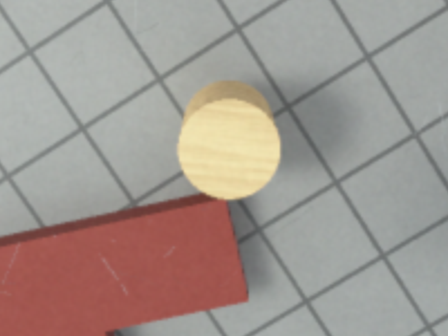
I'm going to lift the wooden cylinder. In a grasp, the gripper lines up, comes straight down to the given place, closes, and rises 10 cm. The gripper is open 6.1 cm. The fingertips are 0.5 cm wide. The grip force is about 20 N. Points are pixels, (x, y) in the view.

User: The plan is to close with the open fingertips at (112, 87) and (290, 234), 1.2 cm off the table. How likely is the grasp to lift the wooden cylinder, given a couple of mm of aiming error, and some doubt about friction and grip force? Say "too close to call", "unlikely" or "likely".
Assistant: too close to call
